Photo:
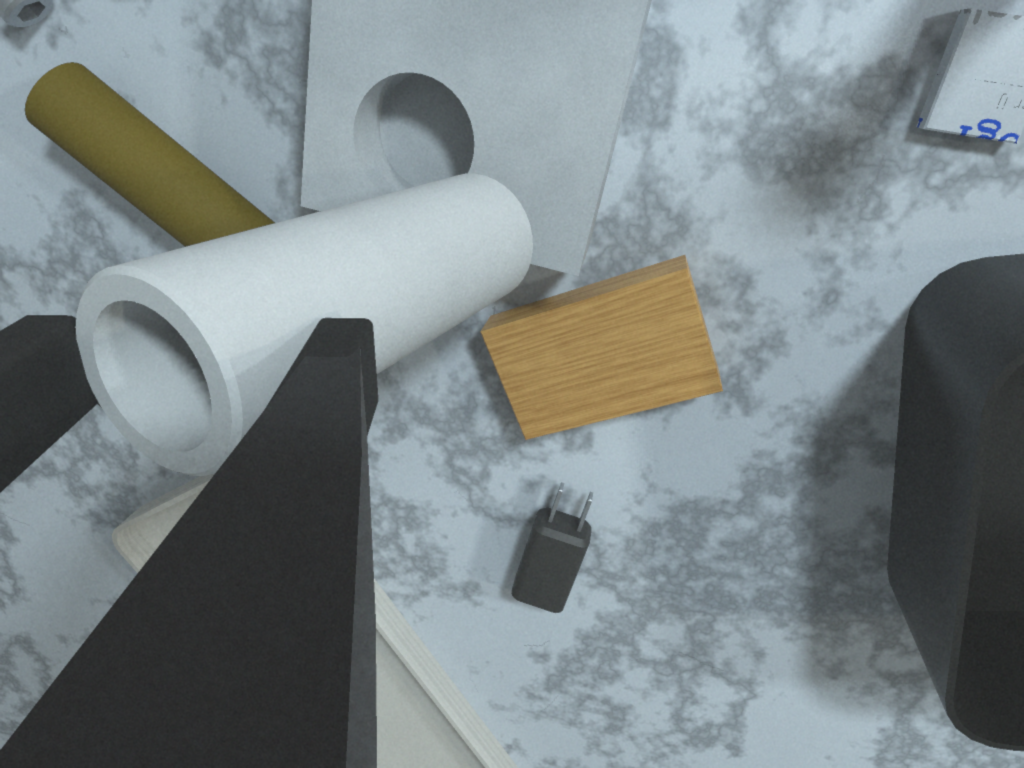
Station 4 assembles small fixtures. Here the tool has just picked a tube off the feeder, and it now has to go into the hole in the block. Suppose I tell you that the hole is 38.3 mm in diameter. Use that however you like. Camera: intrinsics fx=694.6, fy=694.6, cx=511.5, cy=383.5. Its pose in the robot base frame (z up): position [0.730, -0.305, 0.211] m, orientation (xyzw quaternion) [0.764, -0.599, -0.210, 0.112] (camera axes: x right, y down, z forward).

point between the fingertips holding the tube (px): (207, 361)

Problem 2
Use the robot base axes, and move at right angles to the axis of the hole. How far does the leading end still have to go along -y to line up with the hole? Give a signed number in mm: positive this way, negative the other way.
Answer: -27

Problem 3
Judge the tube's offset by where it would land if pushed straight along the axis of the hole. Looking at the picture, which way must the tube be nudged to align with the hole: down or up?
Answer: Up

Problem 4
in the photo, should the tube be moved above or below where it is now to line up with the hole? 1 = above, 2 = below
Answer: 1

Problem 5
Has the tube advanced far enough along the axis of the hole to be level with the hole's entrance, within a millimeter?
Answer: no

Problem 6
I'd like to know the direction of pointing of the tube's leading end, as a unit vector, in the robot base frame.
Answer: [0.04, -0.26, -0.97]
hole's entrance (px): (413, 141)
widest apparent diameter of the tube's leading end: 129 px
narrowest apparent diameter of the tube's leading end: 108 px
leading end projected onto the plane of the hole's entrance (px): (486, 227)

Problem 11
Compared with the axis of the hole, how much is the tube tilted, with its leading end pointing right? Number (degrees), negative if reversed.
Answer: +15

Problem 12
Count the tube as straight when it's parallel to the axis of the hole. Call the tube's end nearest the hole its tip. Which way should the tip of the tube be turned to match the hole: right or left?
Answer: Left

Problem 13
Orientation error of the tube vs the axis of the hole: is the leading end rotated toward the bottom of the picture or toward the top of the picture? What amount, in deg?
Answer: down, 1°

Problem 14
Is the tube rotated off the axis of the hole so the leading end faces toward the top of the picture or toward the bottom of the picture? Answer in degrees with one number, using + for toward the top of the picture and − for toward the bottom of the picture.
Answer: -1

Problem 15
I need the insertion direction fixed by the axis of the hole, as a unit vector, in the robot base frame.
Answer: [0.00, 0.00, -1.00]
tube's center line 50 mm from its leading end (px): (373, 283)
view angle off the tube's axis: 31°
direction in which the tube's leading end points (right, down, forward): [0.44, -0.38, 0.82]
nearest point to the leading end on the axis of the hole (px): (395, 147)
